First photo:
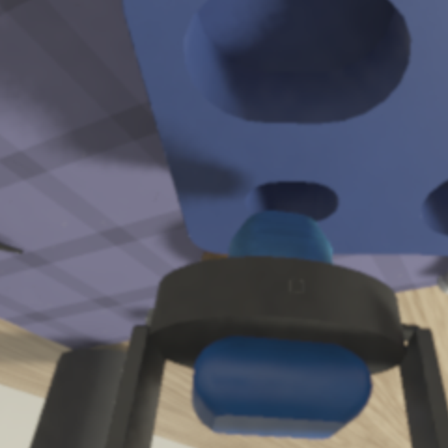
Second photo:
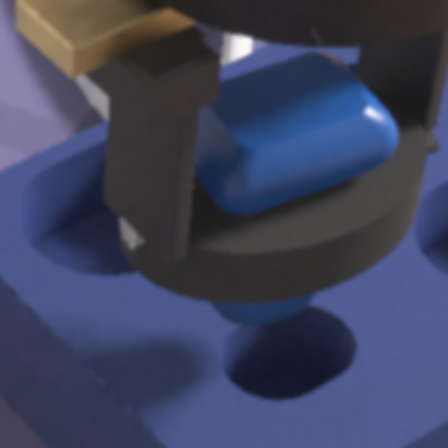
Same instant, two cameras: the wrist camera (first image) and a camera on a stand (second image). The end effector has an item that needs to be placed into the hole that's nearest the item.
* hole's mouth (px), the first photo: (292, 203)
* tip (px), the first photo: (281, 227)
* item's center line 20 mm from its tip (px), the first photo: (279, 297)
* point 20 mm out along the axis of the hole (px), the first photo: (292, 263)
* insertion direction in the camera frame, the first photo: [0.01, -0.75, 0.66]
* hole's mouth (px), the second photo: (288, 351)
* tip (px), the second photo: (261, 293)
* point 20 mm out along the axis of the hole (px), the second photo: (299, 278)
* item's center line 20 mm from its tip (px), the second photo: (270, 216)
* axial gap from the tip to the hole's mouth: 12.8 mm
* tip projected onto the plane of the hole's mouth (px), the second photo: (255, 339)
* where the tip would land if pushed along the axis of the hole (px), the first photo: (281, 191)
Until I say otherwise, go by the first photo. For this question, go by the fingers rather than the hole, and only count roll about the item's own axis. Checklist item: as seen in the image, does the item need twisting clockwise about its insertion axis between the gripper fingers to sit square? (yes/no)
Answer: No
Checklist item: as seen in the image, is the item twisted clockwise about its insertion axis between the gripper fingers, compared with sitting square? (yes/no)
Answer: Yes
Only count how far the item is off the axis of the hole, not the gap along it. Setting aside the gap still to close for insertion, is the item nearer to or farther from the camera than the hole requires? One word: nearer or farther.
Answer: nearer
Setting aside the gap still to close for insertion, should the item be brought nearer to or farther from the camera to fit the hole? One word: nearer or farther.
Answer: farther
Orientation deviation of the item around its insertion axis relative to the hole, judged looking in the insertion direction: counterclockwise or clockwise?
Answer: clockwise
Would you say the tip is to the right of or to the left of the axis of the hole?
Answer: left
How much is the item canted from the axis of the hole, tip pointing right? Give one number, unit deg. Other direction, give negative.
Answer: 1
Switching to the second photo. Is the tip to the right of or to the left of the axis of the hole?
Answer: left
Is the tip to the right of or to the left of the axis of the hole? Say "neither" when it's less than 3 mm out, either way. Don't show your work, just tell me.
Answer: left
